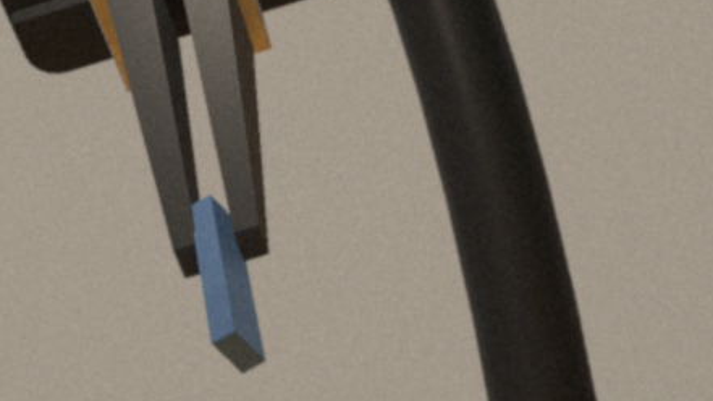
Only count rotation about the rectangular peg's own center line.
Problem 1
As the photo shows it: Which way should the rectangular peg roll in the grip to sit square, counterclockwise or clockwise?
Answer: clockwise
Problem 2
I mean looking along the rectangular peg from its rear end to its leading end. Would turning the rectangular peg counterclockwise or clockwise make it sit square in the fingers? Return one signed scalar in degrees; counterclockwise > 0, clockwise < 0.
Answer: 18
